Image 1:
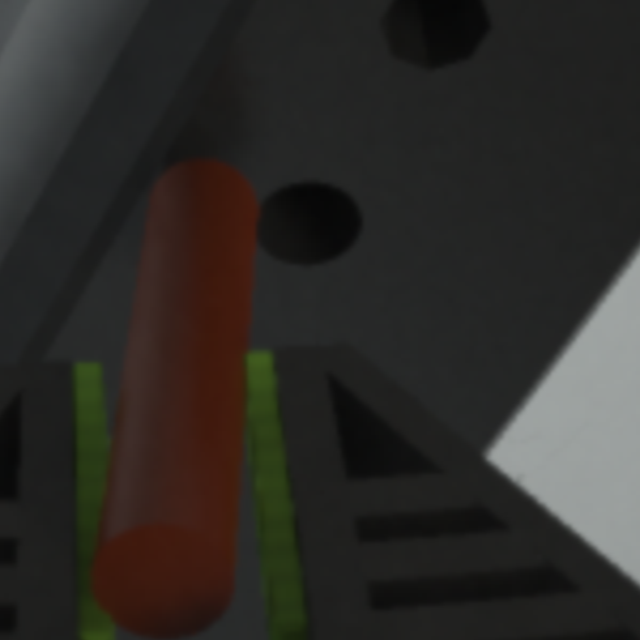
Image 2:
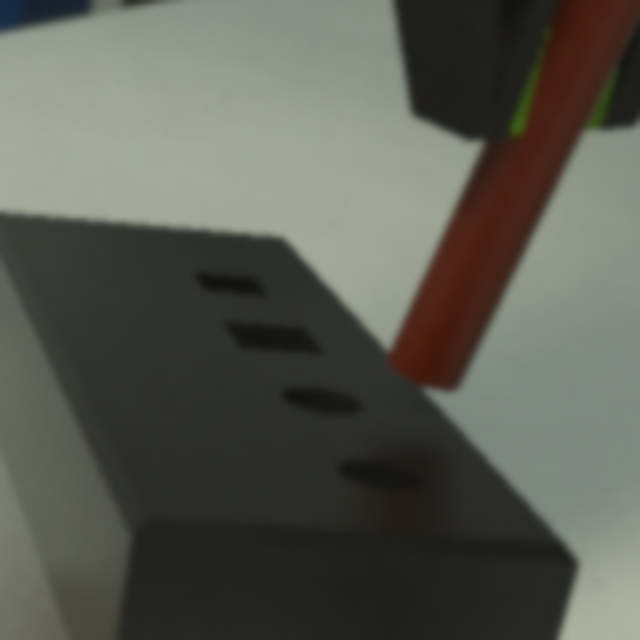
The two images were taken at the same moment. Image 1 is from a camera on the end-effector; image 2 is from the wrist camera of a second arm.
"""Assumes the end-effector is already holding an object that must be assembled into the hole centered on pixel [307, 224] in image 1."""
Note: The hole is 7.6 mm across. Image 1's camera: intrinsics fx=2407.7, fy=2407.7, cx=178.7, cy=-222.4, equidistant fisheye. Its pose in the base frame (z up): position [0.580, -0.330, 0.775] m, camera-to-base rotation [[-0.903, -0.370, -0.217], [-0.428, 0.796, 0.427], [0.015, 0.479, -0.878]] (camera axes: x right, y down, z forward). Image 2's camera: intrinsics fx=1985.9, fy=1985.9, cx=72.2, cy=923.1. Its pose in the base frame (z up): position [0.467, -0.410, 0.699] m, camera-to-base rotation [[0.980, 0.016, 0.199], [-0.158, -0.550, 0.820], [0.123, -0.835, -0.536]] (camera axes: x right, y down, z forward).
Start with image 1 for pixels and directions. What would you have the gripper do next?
Tilt the object's back end 3° to the right and 13° away from the viewer, pivoting on its tip. Shift the object 7.1 mm to the right and 5.1 mm away from the viewer. Then guide it straight in.

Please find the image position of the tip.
(203, 208)

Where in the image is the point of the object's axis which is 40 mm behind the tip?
(167, 534)

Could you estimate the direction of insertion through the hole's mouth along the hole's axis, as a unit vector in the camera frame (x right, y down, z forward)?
[-0.01, -0.48, 0.88]

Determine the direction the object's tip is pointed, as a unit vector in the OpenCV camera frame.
[0.06, -0.27, 0.96]

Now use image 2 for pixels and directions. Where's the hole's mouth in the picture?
(322, 400)

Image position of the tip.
(424, 370)

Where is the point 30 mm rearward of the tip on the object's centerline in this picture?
(578, 41)

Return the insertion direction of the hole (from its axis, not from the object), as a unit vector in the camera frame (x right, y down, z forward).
[-0.12, 0.84, 0.54]

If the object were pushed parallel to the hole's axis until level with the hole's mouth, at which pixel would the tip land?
(415, 410)

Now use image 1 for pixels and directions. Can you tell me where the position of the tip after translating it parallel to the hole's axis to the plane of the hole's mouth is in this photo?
(202, 173)

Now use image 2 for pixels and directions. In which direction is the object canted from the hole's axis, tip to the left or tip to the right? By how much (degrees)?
Left, 12°

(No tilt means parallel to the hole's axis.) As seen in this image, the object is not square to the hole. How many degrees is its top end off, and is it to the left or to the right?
12 degrees, to the right
